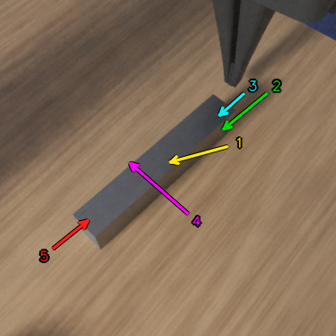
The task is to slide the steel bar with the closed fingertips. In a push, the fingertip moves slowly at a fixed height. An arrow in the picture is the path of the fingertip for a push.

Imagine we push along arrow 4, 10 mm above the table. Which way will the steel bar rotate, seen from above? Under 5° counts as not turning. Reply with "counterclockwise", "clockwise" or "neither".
clockwise
